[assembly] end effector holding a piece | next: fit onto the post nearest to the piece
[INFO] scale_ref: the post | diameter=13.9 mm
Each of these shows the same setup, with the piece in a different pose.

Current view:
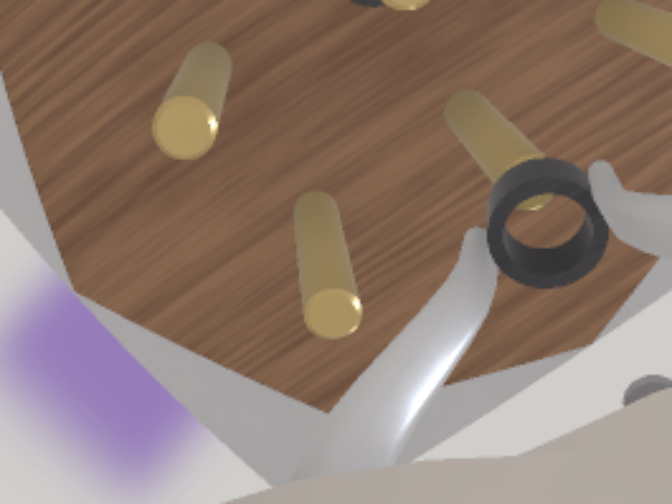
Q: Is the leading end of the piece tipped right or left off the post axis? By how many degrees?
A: Right, 15°

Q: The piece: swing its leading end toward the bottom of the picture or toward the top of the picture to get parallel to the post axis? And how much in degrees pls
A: 0°

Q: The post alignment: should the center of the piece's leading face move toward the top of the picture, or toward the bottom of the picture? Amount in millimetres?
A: Up, 4.5 mm
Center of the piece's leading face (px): [543, 210]
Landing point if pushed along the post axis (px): [536, 202]

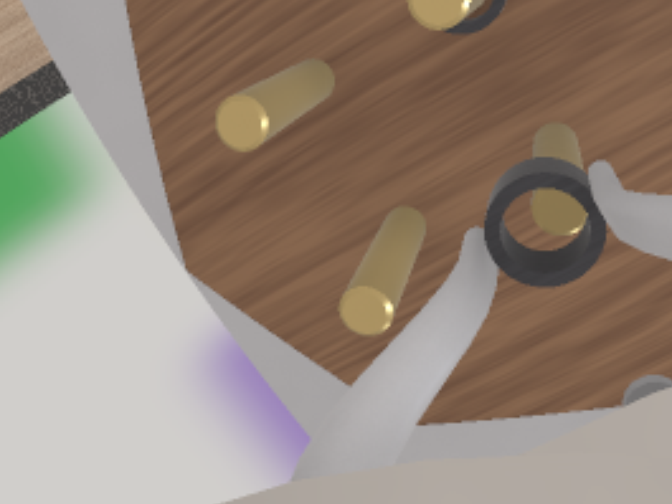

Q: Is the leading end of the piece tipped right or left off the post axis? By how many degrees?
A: 0°

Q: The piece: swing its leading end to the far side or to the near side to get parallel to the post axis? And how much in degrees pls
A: 0°

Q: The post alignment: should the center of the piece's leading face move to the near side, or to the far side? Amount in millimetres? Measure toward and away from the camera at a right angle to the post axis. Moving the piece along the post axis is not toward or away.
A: Far side, 0.8 mm
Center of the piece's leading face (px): [544, 211]
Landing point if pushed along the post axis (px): [544, 207]

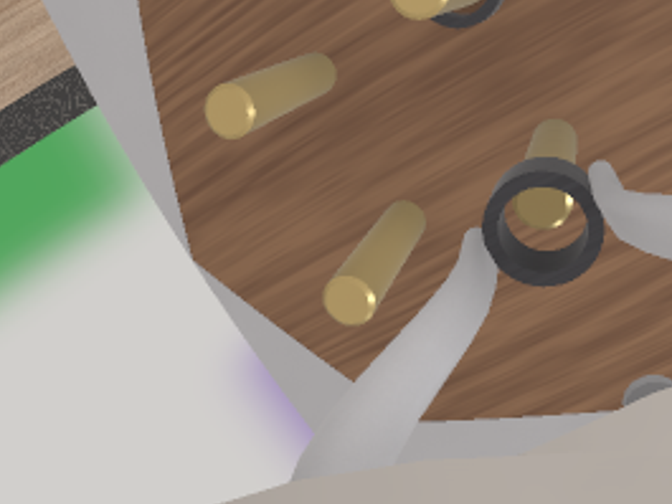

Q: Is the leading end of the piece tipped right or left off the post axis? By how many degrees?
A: 0°

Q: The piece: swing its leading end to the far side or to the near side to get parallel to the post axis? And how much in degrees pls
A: 0°

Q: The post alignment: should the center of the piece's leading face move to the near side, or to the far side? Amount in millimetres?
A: Near side, 1.6 mm
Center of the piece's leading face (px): [546, 211]
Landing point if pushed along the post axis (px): [546, 210]

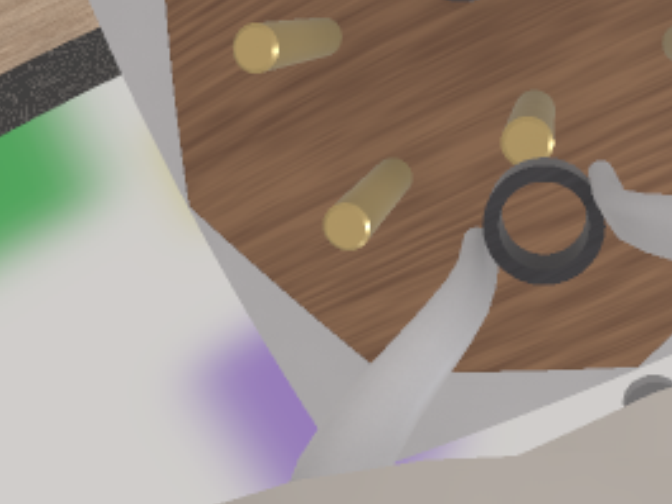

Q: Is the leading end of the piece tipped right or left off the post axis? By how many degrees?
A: Left, 1°

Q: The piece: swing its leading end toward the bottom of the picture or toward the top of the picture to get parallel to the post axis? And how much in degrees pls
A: Up, 4°

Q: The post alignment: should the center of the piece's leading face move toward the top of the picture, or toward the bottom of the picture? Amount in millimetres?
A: Up, 11.0 mm
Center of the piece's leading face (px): [544, 213]
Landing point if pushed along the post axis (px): [546, 184]
